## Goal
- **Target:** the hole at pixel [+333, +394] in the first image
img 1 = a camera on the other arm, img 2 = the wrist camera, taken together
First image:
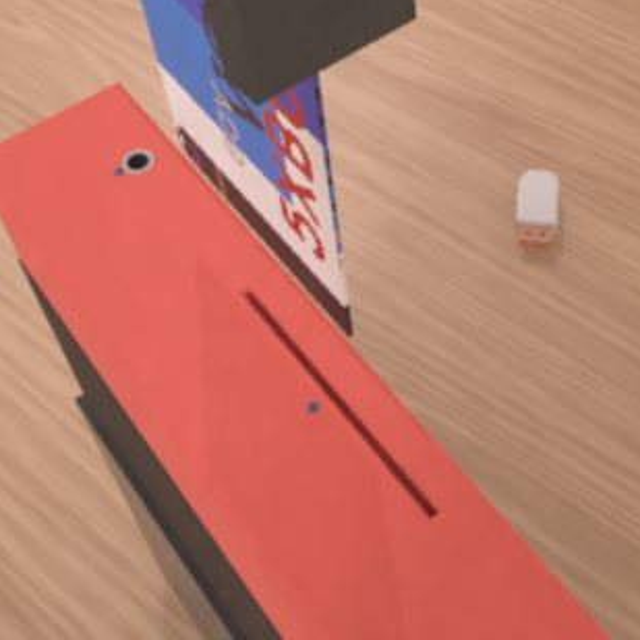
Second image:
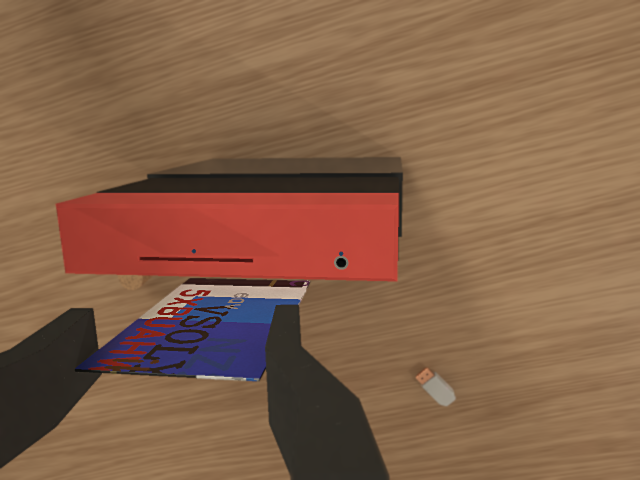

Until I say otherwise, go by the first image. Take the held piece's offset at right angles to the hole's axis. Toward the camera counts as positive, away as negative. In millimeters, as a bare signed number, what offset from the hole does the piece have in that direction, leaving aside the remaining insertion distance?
-28

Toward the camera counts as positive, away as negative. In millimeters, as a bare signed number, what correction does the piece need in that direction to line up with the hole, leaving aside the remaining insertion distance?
28

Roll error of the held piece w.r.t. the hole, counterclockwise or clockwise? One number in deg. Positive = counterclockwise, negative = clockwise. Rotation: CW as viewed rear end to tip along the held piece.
0
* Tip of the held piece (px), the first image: (261, 236)
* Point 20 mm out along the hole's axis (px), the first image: (322, 329)
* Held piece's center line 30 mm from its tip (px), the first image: (237, 122)
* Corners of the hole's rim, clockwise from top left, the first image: (244, 295), (252, 290), (436, 508), (428, 514)
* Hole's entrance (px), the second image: (194, 259)
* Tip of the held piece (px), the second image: (249, 280)
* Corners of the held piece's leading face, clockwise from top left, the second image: (193, 277), (307, 280), (307, 282), (193, 279)
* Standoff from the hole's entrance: 10 mm
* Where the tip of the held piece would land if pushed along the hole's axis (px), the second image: (255, 273)
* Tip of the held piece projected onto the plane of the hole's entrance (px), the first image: (269, 270)
